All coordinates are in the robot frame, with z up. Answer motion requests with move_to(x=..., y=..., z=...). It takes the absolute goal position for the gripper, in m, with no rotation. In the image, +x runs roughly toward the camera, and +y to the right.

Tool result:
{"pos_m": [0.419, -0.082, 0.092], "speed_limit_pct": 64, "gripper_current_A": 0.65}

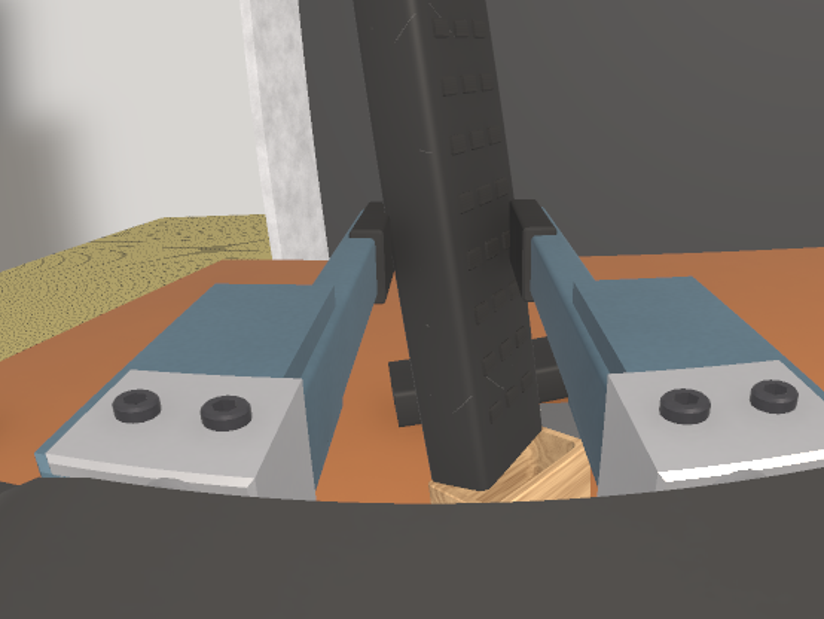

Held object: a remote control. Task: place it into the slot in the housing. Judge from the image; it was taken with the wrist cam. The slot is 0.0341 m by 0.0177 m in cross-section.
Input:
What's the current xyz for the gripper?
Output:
[0.419, -0.082, 0.092]
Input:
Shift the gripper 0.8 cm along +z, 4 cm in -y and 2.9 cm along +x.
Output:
move_to(x=0.448, y=-0.122, z=0.100)
